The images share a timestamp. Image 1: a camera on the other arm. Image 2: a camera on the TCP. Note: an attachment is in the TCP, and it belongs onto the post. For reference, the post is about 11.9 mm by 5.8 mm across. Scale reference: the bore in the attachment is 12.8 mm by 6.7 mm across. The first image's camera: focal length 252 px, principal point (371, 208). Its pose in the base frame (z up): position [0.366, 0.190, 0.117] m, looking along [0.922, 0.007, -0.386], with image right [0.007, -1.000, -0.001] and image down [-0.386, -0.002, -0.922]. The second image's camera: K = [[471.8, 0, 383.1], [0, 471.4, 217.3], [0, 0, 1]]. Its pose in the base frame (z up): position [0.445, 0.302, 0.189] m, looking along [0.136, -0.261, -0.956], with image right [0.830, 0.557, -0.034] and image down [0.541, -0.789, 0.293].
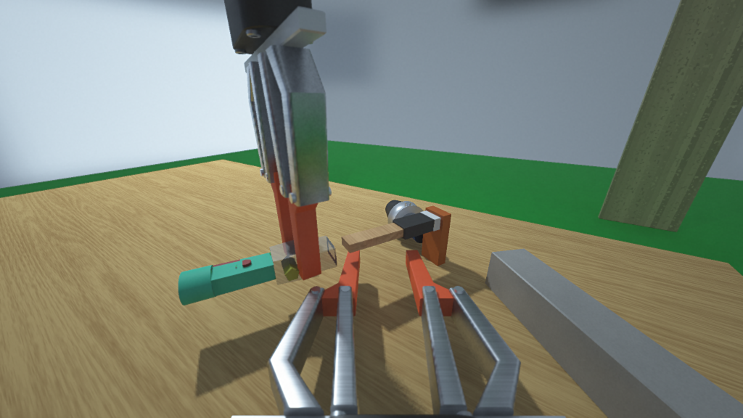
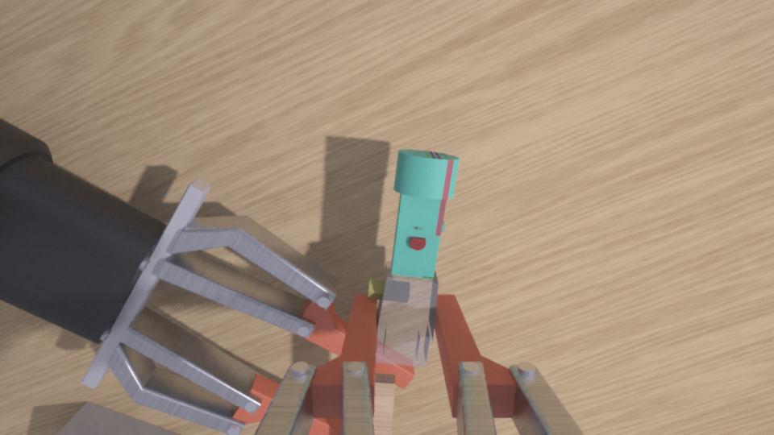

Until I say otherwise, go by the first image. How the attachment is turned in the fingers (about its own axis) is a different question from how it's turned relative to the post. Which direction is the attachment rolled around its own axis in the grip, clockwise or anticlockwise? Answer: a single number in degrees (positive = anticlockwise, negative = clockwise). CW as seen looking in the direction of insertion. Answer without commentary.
0

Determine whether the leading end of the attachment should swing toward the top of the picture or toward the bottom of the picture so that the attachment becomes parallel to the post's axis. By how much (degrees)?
up, 2°

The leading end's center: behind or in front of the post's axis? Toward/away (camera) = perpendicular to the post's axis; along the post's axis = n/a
behind

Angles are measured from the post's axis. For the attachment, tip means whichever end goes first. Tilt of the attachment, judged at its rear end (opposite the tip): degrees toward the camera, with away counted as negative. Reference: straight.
-3°
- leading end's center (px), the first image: (331, 250)
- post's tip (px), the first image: (345, 244)
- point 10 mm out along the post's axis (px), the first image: (330, 249)
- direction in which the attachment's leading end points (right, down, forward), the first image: [0.89, -0.18, 0.41]
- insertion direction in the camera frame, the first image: [0.86, -0.19, 0.46]
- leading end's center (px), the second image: (399, 354)
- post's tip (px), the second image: (379, 378)
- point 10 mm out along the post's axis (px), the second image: (380, 355)
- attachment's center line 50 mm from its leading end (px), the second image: (417, 233)
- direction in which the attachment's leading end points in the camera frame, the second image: [-0.12, 0.95, 0.29]
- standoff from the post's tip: 6.8 mm
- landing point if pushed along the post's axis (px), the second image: (398, 369)
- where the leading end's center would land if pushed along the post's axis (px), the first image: (341, 247)
